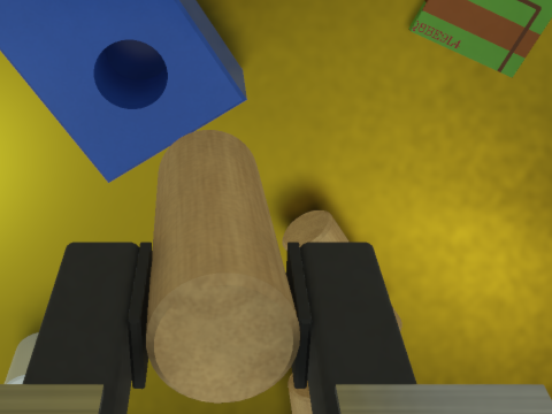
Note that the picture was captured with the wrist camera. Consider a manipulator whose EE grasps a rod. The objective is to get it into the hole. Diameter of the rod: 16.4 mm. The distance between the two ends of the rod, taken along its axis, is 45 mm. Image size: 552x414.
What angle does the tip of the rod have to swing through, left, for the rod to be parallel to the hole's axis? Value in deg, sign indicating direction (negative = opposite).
-1
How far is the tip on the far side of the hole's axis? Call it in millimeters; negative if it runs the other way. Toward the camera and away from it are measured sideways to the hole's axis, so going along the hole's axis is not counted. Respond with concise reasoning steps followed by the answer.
Tip at (208,174), hole at (130,75)
Gap along the axis ≈ 53.9 mm
Pushed straight in, it lands at (207,66)
Its miss has a component of 19.4 px towards the camera
Scale that way ≈ 4.02 px/mm
Offset = 19.4 / 4.02 = 4.8 mm
So: -4.8
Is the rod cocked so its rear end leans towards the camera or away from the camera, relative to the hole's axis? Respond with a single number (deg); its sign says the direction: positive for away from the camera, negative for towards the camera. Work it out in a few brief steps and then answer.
Tip at (208,174)
30 mm back along its center line: (216,269)
If it were straight, that would be at (209,286)
The difference has a component of 17.2 px towards the camera
At about 6.59 px/mm, that's 17.2 / 6.59 = 2.6 mm
Its rear end leans asin(2.6 / 30) = 5° that way, so its tip points away from the camera
So: -5
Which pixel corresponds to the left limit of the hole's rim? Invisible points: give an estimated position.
(93,70)
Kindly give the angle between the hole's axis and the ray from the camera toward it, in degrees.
21
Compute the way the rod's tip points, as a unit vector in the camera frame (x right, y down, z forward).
[-0.05, -0.34, 0.94]
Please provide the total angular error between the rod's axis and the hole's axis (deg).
5
